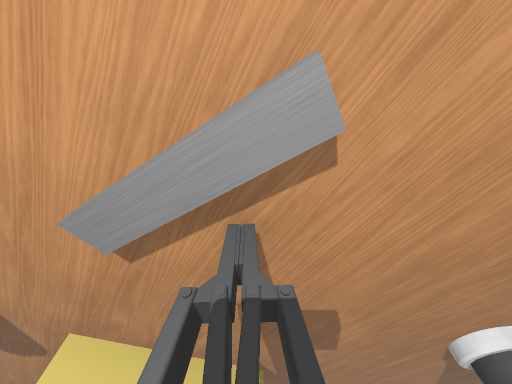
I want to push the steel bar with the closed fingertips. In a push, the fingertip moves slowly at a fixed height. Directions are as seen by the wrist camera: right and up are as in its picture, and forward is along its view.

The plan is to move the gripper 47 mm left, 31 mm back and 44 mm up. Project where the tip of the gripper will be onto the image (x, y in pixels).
(148, 164)

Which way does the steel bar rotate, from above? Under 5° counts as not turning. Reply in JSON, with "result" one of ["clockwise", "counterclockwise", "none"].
{"result": "clockwise"}

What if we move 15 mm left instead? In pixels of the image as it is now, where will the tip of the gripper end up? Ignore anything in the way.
(220, 235)

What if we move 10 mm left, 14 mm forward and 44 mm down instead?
(230, 290)
